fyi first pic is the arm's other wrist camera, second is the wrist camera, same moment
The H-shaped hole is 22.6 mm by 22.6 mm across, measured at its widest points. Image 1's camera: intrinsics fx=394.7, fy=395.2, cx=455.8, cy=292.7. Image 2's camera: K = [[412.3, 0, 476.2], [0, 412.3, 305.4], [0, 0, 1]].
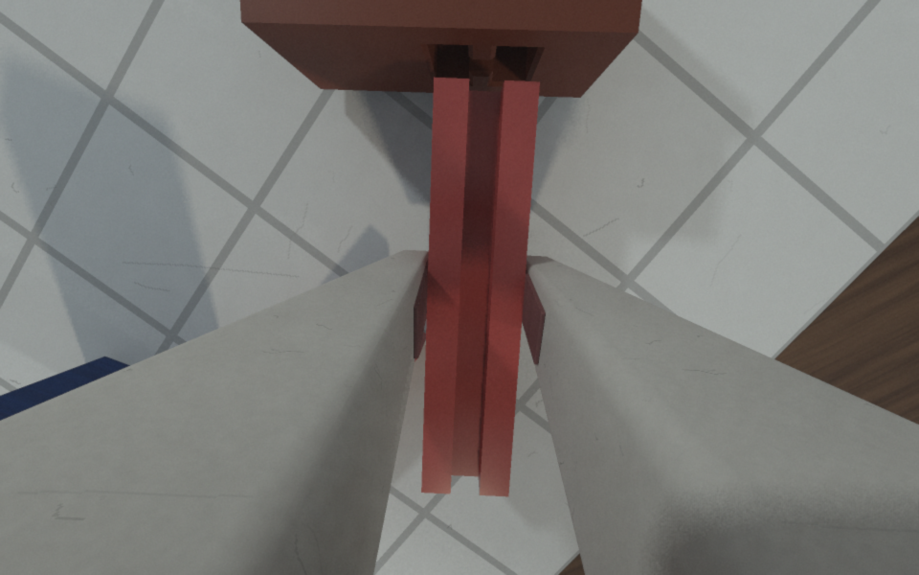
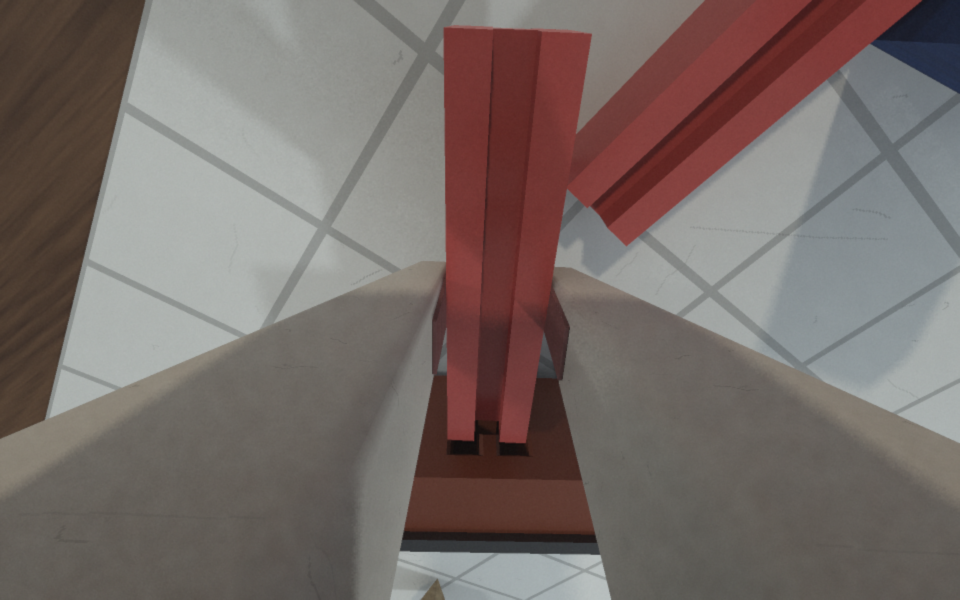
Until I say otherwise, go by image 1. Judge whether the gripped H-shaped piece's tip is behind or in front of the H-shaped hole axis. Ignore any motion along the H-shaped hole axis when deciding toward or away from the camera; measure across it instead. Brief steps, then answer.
Image 1: tip at (483, 96), H-shaped hole at (481, 68)
Image 2: tip at (487, 410), H-shaped hole at (488, 421)
Let g be the gap along the axis, d the offset away from image 1's camera, and s the offset to the right in image 1
s ≈ 0.9 mm
In image 1 it looks 5.4 mm out along the axis: 0.95 g + 0.32 d = 5.4
In image 2 it looks 2.8 mm out along the axis: 0.64 g + 0.76 d - 0.07 s = 2.8
Solving: g = 6.2 mm, d = -1.4 mm
So: In front

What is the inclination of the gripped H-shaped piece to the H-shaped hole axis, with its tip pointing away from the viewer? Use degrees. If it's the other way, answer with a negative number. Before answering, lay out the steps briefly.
Tip at (483, 96)
50 mm back along its center line: (472, 310)
If it were straight, that would be at (472, 310)
The difference has a component of 0.4 px toward the viewer
At about 0.92 px/mm, that's 0.4 / 0.92 = 0.4 mm
Its back end leans asin(0.4 / 50) = 0° that way
So: 0

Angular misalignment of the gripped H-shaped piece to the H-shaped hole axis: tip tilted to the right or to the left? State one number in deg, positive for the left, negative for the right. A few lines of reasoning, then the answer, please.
Tip at (483, 96)
50 mm back along its center line: (472, 310)
If it were straight, that would be at (472, 310)
The difference has a component of 0.1 px to the left
At about 3.99 px/mm, that's 0.1 / 3.99 = 0.0 mm
Its back end leans asin(0.0 / 50) = 0° that way
So: 0

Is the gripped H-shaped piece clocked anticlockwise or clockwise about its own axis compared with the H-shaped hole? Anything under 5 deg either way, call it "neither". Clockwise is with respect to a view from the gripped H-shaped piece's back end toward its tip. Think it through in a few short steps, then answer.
Across its tip, its midline runs from (437, 94) to (530, 98)
Matched to the H-shaped hole, that would run from (437, 94) to (531, 97)
So it's rolled about 2° clockwise
So: neither

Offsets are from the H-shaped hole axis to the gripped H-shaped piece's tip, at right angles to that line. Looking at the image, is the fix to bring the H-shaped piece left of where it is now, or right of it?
The fix is to bring it left.

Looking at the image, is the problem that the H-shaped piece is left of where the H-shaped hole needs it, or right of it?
It's right of it.
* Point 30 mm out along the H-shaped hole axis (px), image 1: (474, 203)
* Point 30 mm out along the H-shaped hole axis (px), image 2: (494, 345)
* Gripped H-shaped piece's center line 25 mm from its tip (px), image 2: (491, 346)
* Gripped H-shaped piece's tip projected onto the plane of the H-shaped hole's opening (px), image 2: (486, 424)
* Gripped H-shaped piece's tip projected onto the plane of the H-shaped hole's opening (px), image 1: (485, 66)

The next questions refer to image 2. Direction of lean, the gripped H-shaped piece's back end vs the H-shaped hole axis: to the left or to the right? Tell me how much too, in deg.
0 deg
